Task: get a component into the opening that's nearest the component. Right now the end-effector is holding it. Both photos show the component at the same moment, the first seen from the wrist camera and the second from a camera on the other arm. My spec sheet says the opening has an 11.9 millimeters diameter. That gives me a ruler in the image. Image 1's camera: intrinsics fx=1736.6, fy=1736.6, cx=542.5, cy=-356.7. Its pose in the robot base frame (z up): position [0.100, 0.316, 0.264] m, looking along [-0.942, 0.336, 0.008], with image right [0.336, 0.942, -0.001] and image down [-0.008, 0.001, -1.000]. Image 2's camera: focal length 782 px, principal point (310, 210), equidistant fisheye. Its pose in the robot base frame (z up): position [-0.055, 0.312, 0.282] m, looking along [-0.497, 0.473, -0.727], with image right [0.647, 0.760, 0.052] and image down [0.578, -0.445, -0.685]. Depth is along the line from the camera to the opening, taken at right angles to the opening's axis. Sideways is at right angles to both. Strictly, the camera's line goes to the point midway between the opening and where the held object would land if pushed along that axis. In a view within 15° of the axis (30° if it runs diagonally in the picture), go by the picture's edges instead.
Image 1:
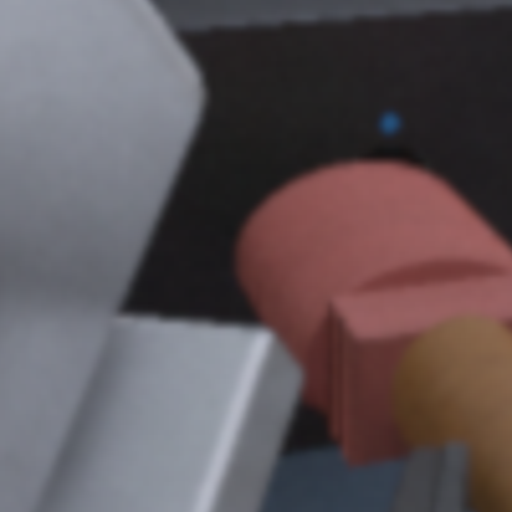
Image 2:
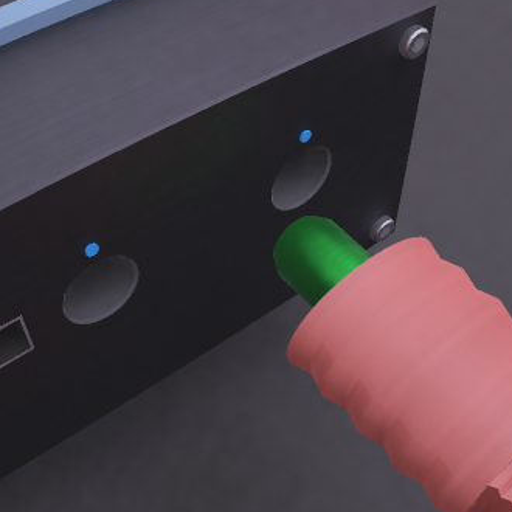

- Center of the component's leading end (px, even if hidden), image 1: (328, 208)
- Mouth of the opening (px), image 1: (389, 193)
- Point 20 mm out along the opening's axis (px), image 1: (431, 241)
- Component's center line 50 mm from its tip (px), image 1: (445, 366)
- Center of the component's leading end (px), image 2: (296, 239)
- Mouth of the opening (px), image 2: (302, 178)
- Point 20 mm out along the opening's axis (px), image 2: (387, 252)
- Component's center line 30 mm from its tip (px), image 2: (443, 375)
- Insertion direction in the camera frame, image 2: [-0.65, -0.58, 0.50]
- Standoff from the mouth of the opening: 11.2 mm
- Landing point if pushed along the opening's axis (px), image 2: (249, 196)
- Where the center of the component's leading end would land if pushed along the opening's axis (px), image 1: (308, 182)
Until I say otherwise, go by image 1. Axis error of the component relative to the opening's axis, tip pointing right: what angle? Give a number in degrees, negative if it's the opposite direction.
0
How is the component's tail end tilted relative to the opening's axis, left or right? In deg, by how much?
0 degrees
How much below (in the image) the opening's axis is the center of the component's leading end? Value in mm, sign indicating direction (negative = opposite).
-2.5
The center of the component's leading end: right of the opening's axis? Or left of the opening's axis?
Left
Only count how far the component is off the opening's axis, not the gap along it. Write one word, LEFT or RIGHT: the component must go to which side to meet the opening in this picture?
RIGHT
